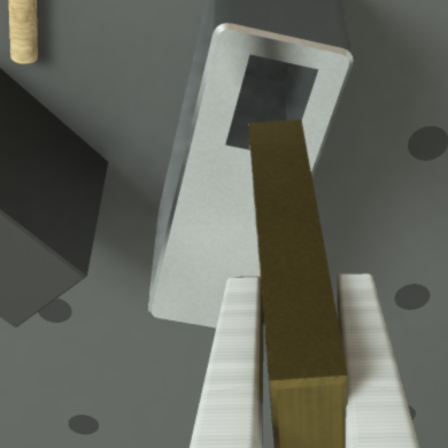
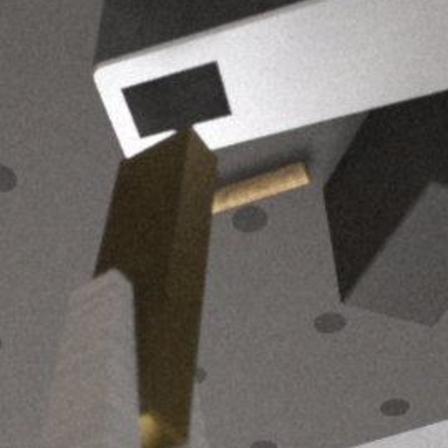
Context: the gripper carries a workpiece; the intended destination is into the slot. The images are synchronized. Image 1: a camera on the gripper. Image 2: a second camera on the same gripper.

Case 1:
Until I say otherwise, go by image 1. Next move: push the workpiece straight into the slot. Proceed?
Not yet. Tilt the workpiece's rear end 2 degrees to the left and 4 degrees away from the viewer, pivoting on its leading end. Twist it 18 degrees clockwise, as seen from its rear end. Then push it straight in.
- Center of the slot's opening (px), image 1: (270, 108)
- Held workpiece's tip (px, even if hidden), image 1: (276, 160)
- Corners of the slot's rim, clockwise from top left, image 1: (249, 54), (318, 69), (289, 158), (225, 145)
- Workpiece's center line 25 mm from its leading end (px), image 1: (286, 234)
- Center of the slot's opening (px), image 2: (176, 101)
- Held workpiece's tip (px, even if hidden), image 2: (168, 157)
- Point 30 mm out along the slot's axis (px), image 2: (173, 186)
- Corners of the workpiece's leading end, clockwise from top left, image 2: (125, 159), (190, 125), (213, 154), (148, 187)
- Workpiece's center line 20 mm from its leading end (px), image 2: (157, 221)
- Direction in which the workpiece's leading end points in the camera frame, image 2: [0.18, -0.73, 0.66]
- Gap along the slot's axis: 21 mm
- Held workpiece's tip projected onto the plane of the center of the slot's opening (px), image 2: (171, 101)
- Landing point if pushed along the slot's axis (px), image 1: (273, 104)

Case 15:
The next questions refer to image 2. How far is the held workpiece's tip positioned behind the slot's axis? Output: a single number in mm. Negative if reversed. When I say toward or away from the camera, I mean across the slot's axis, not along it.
0
